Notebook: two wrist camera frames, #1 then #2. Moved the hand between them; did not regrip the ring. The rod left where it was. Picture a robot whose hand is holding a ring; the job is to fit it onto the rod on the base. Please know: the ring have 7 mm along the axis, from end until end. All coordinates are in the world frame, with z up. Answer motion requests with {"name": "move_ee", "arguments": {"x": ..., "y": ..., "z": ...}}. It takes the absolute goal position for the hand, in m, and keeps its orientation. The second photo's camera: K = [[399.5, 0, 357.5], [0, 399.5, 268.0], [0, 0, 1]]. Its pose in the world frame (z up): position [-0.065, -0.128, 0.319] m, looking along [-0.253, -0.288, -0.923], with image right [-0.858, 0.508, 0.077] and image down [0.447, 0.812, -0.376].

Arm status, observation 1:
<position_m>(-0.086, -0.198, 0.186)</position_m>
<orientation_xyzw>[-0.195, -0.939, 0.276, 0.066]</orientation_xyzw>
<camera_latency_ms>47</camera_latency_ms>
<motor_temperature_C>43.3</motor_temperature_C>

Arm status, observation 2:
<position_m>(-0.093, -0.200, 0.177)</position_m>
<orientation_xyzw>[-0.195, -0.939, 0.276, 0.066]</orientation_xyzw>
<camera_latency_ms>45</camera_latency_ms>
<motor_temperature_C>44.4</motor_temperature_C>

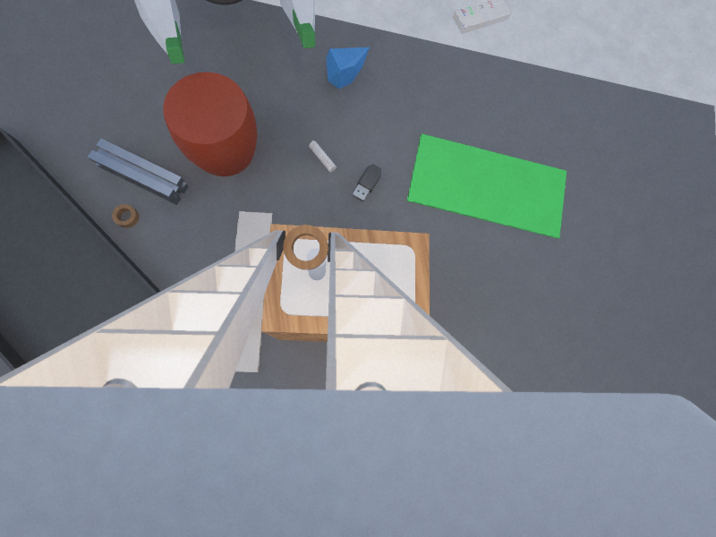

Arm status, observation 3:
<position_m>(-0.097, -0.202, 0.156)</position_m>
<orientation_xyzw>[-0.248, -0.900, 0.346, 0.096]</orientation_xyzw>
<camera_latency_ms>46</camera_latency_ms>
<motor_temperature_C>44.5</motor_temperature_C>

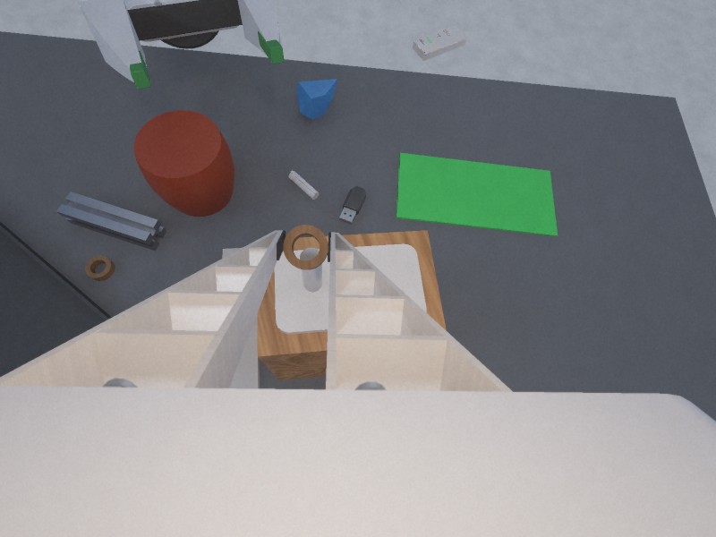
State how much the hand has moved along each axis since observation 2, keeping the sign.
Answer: (-0.004, -0.002, -0.021)

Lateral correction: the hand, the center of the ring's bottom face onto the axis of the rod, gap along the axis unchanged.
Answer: {"name": "move_ee", "arguments": {"x": -0.098, "y": -0.201, "z": 0.156}}

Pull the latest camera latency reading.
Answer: 46 ms
